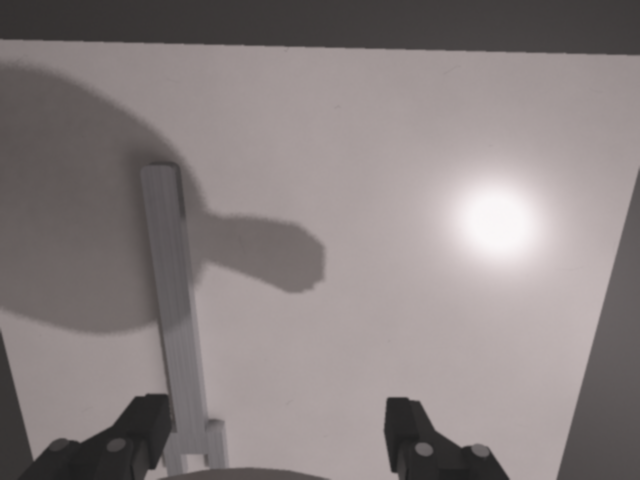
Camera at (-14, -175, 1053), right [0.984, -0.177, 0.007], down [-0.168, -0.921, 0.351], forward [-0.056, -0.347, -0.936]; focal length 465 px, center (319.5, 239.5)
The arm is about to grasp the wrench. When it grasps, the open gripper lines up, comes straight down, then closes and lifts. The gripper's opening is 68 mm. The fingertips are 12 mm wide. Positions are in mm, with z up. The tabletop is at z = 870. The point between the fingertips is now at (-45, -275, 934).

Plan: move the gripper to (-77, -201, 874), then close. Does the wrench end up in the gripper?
Yes

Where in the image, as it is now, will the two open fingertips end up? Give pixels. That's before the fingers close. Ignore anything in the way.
(79, 163) and (256, 167)

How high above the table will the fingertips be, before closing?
4 mm

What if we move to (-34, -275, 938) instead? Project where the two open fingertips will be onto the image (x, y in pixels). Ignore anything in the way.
(202, 414) and (422, 417)

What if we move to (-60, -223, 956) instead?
(17, 309) and (306, 314)

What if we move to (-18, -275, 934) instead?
(252, 398) and (468, 402)
